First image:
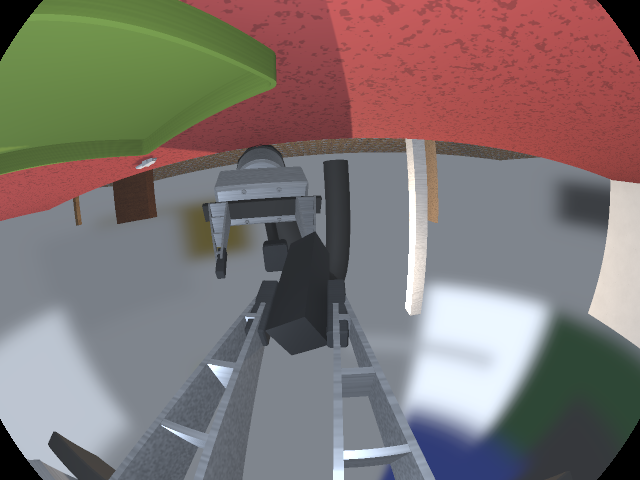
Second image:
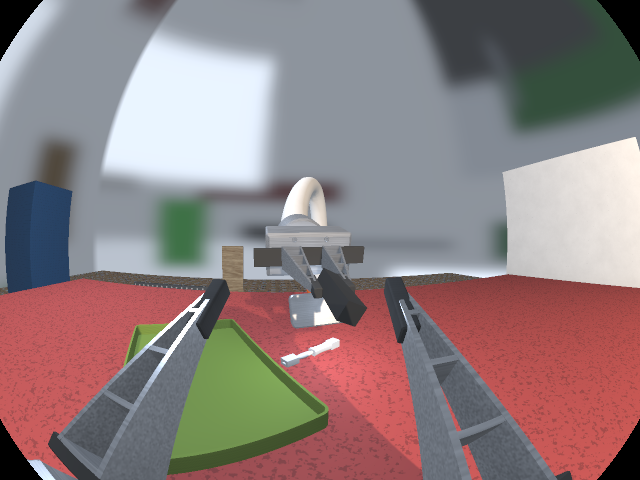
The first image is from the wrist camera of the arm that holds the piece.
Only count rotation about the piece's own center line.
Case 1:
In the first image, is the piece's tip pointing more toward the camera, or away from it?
away
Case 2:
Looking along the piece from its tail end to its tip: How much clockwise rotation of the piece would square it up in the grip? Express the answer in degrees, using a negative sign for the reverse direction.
27
